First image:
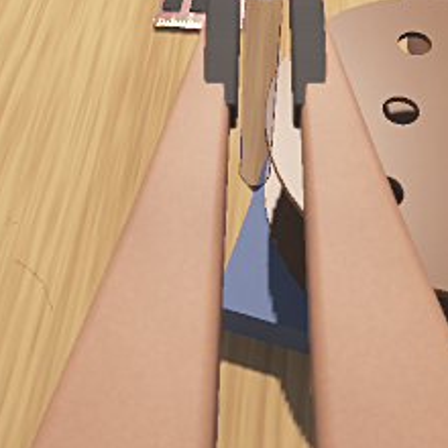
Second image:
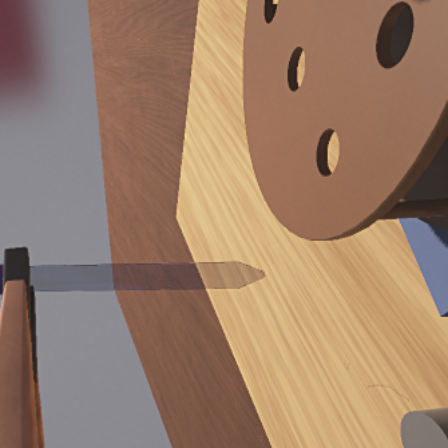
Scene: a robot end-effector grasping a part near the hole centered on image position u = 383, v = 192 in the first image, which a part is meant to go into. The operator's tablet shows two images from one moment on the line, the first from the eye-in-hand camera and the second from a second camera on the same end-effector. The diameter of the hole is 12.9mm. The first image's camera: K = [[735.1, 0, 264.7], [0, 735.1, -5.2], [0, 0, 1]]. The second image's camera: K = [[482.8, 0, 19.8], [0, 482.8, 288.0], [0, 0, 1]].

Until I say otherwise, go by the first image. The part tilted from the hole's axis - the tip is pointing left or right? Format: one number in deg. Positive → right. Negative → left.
-2
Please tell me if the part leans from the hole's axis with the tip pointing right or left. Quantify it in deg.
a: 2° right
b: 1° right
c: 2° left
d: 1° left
c
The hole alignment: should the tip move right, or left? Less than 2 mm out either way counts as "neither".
Right
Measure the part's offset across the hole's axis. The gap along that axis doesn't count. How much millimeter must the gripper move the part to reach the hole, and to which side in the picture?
39.7 mm to the right
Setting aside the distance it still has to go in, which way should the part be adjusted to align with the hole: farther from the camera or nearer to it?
Farther
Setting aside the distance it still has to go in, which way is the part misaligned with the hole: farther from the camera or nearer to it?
Nearer
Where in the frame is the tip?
(254,188)
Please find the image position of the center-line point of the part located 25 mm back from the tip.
(256,136)
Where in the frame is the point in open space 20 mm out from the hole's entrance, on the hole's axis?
(390,152)
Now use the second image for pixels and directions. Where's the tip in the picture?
(263,274)
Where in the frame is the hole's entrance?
(327,152)
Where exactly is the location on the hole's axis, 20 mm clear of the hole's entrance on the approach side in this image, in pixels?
(251,158)
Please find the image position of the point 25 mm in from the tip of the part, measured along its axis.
(186,276)
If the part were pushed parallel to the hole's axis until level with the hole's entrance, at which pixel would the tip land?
(295,273)
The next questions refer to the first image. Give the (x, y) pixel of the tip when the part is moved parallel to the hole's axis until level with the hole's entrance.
(254,207)
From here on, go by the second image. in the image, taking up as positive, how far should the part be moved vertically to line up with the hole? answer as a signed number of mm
+35.4 mm
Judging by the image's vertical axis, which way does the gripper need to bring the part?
Up
